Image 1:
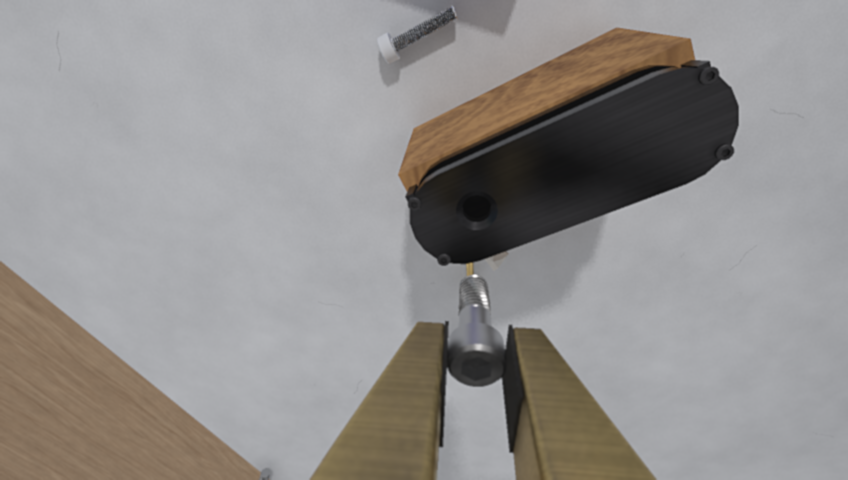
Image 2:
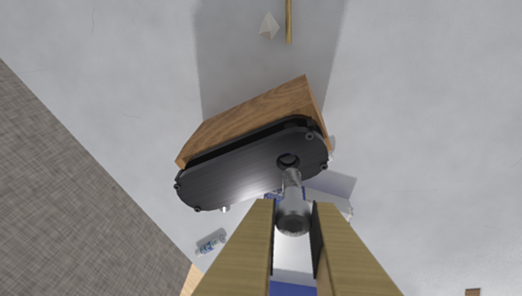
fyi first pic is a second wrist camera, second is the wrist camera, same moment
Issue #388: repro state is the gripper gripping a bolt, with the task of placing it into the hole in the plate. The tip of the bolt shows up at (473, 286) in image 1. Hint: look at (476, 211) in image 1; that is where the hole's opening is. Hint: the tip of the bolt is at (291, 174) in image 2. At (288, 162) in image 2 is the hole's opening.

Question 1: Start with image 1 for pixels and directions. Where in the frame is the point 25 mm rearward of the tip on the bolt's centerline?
(476, 354)
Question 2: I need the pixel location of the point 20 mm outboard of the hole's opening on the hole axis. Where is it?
(477, 238)
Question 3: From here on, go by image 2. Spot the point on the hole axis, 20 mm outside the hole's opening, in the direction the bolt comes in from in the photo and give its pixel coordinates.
(289, 187)
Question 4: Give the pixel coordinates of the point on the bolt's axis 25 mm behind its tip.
(293, 217)
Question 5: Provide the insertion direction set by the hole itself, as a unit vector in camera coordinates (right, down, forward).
[0.06, -0.55, 0.83]
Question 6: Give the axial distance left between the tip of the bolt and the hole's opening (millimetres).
25.1 mm
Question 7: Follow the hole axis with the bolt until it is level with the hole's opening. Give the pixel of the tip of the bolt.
(289, 144)
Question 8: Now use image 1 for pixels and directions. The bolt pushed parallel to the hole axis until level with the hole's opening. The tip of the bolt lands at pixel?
(473, 245)
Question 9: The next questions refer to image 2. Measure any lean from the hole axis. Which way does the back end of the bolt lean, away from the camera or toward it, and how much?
Toward the camera, 4 degrees.
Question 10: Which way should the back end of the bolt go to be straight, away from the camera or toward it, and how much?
Away from the camera, 4 degrees.
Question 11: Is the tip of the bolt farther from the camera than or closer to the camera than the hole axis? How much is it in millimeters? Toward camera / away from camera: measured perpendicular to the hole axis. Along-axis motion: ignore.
Closer, 11.8 mm
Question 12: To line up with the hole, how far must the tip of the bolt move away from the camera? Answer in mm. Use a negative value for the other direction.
+11.8
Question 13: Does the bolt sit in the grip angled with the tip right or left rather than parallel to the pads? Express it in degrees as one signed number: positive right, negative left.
0
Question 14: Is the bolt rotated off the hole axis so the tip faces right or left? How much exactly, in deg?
Right, 1°
